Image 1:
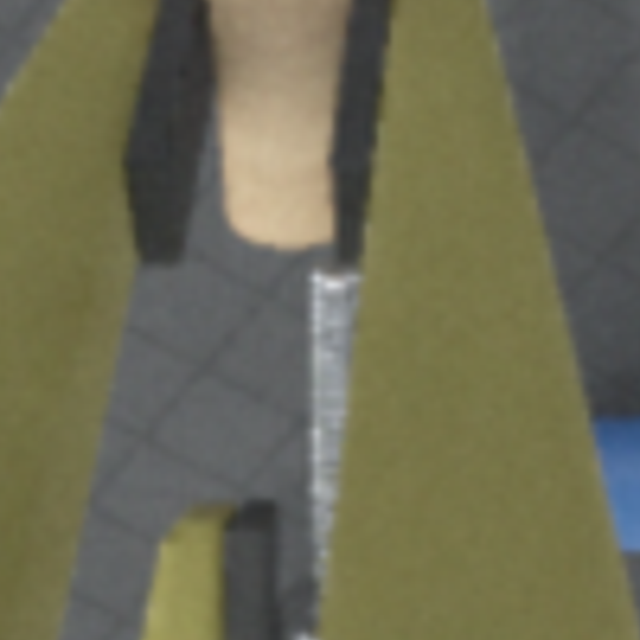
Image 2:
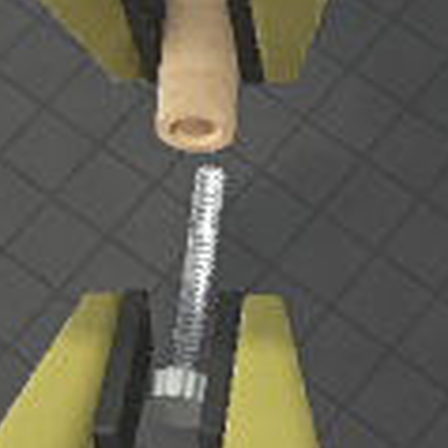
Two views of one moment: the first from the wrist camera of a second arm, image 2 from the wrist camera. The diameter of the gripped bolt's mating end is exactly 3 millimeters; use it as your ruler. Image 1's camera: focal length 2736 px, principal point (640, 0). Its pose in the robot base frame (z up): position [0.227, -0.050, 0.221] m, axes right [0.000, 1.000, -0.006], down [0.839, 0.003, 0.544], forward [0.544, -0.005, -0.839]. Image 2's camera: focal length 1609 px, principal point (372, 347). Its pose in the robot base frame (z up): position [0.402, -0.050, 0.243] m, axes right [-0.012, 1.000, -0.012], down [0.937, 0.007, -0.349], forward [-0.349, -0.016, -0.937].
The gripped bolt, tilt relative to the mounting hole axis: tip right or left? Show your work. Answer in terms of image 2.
Tip at (211, 173)
20 mm back along its center line: (188, 342)
If it were straight, that would be at (200, 349)
The difference has a component of 12.9 px left
At about 10.34 px/mm, that's 12.9 / 10.34 = 1.2 mm
Its back end leans asin(1.2 / 20) = 3° that way, so its tip points right
Answer: Right

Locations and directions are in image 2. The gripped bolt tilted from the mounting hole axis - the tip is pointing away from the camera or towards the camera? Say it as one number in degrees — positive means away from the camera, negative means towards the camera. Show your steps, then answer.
If it were straight, the gripped bolt would be seen about 60° from end-on
It's seen about 56° from end-on
Its back end leans 60 - 56 = 4° towards the camera, so its tip points away from the camera
Answer: 4
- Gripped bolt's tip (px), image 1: (336, 267)
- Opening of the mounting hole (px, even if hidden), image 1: (298, 206)
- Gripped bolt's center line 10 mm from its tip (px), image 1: (335, 410)
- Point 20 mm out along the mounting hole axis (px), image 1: (318, 477)
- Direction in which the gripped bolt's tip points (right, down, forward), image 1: [0.05, -0.91, -0.42]
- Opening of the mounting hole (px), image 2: (195, 131)
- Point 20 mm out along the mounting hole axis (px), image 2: (183, 303)
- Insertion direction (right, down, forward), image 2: [0.01, -0.91, 0.41]
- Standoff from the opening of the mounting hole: 4.7 mm
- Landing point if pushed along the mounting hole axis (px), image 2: (214, 134)
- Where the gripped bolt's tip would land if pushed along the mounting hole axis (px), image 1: (332, 201)

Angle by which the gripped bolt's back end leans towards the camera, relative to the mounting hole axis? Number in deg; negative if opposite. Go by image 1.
4
